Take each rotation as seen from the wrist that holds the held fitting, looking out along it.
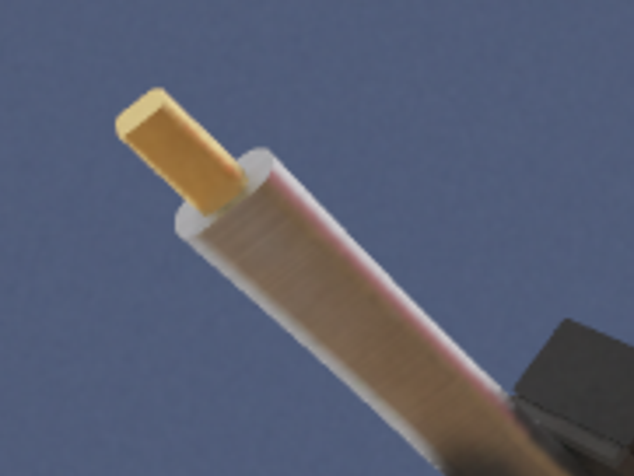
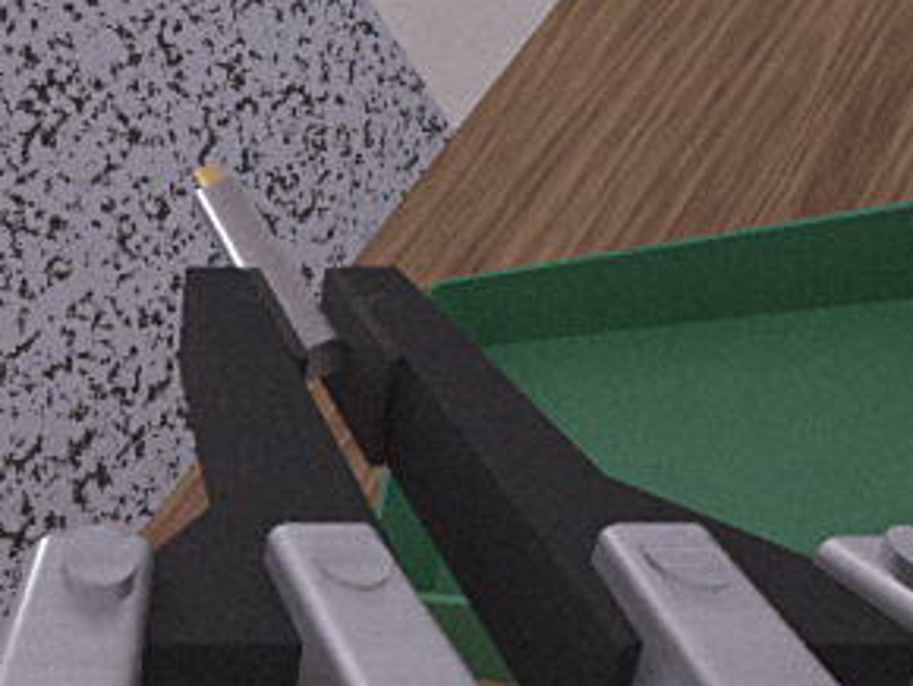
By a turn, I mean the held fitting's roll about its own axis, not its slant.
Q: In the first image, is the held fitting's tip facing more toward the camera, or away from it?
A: toward
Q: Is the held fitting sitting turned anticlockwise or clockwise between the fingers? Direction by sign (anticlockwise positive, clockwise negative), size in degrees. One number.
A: 27
